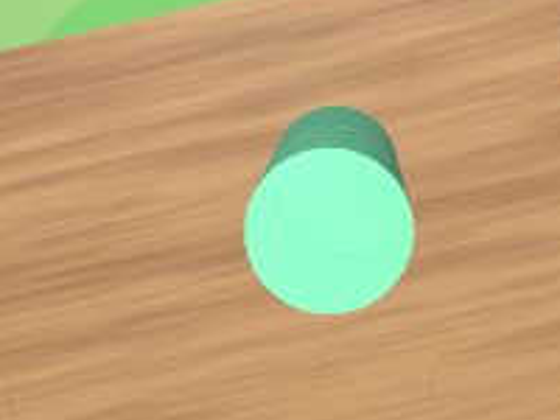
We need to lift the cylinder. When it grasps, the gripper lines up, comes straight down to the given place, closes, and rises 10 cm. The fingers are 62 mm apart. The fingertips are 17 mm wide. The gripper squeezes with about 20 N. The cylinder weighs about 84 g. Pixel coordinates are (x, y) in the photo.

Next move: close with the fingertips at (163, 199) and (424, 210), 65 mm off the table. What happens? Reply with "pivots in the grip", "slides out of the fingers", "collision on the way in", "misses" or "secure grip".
secure grip
